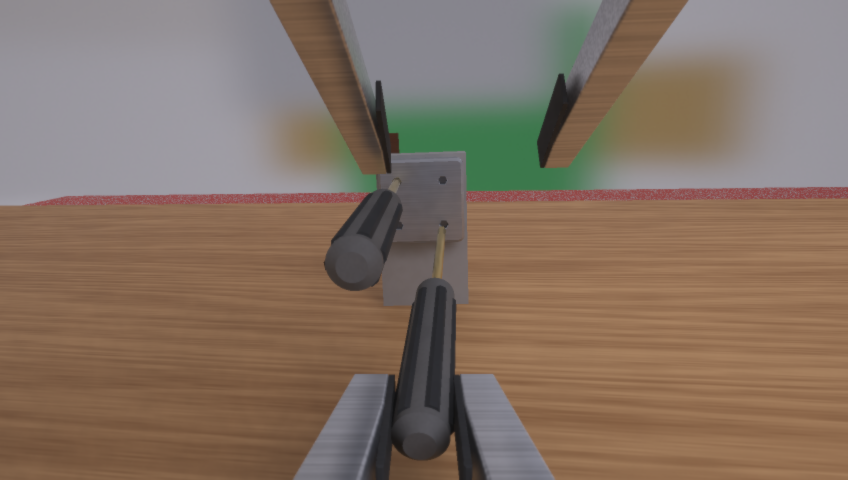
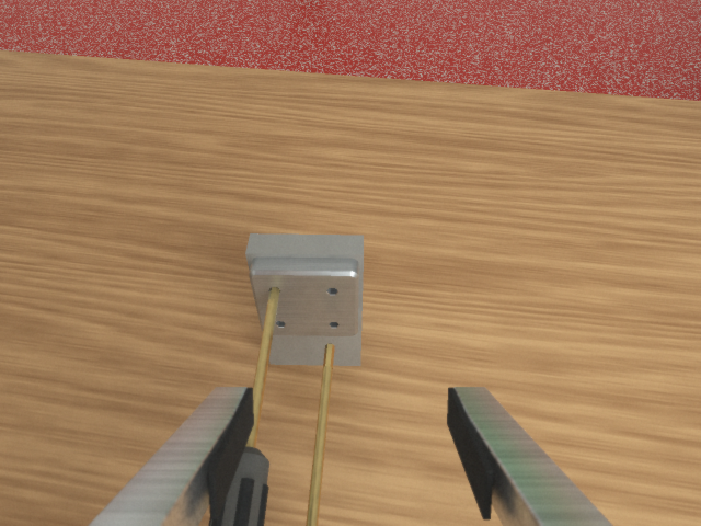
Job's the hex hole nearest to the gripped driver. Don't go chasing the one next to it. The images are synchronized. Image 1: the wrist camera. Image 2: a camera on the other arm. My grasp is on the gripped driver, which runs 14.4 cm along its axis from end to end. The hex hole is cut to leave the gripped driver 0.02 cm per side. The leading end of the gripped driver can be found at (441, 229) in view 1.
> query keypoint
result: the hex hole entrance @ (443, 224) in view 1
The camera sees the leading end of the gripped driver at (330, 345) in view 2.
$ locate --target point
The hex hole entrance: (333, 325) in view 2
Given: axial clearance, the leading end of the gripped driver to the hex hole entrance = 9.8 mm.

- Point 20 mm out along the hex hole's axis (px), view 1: (444, 234)
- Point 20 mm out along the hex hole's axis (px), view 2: (331, 367)
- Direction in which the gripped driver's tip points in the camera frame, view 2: [0.07, -0.80, 0.60]
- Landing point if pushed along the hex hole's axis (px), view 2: (331, 325)
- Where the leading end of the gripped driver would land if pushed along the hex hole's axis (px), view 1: (441, 225)

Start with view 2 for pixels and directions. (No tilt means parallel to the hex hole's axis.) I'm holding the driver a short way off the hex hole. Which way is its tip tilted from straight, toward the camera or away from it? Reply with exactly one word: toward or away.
toward

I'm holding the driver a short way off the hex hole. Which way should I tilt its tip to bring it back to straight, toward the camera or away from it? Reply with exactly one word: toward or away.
away

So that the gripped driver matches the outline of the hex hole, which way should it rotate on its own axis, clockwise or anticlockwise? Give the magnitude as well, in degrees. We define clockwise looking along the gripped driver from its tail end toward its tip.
Can't tell exactly from this view: probably between 4° clockwise and 27° anticlockwise. A closer look or another angle would help.

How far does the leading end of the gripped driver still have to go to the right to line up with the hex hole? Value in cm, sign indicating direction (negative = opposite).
0.11

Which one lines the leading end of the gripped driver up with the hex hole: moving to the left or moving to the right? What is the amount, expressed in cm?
Right, 0.11 cm

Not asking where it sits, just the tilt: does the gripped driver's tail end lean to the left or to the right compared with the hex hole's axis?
Left

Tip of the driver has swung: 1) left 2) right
2

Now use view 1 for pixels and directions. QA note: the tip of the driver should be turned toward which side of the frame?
Left
